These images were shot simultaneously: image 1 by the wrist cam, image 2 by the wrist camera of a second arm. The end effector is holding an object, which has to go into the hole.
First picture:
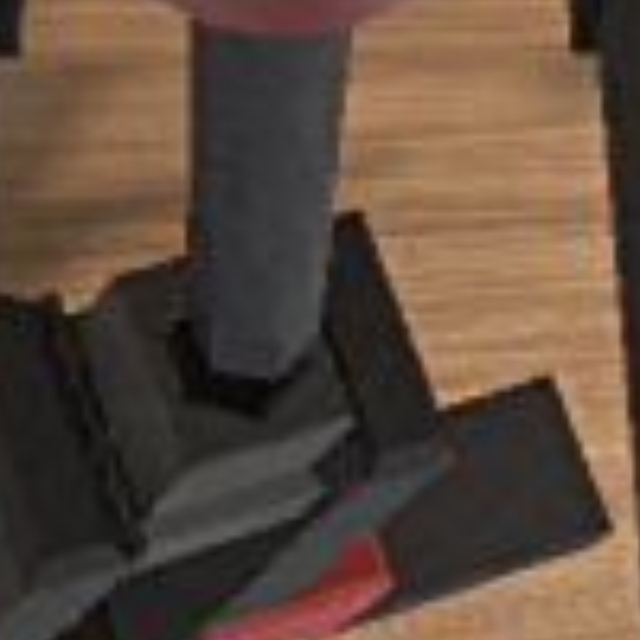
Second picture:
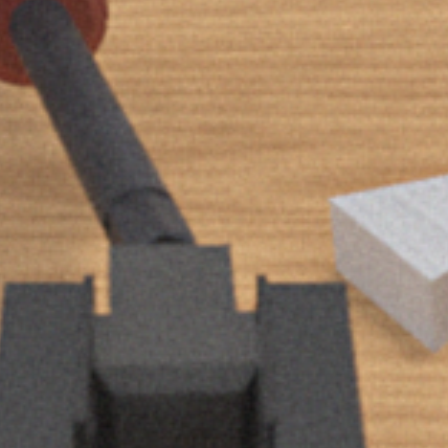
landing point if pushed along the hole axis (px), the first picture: (230, 348)
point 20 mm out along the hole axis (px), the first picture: (314, 253)
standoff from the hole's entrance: 5.9 mm
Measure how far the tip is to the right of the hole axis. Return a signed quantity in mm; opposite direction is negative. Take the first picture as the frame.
-0.3
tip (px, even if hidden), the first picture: (253, 321)
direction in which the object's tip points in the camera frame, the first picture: [-0.04, 0.51, 0.86]
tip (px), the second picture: (164, 264)
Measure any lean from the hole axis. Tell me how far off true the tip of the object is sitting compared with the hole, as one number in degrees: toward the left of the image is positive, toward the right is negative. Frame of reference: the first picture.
-14.0°
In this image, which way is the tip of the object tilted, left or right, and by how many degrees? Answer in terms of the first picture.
Right, 14.0 degrees
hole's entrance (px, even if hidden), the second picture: (168, 297)
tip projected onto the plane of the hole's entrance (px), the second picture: (166, 296)
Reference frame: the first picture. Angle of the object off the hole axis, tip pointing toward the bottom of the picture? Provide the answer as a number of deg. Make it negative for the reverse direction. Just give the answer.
0.8
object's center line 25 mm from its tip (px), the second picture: (112, 165)
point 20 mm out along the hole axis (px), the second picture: (162, 193)
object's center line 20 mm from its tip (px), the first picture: (259, 216)
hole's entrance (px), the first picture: (234, 346)
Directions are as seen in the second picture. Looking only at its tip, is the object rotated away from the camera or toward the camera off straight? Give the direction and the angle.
Toward the camera, 5.4°
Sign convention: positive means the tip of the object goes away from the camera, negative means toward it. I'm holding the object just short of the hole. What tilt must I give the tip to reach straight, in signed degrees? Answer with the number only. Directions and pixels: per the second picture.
5.4
